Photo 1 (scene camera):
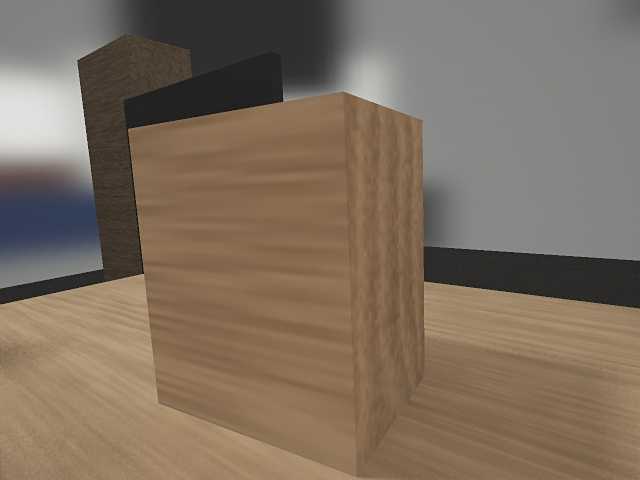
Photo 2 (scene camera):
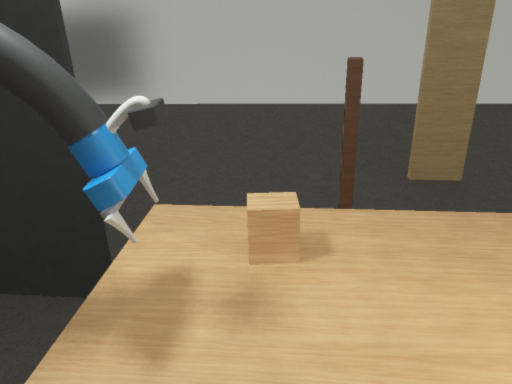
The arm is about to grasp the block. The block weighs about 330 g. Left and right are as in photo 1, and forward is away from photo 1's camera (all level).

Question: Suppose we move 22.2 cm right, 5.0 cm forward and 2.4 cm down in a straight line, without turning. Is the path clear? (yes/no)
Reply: yes
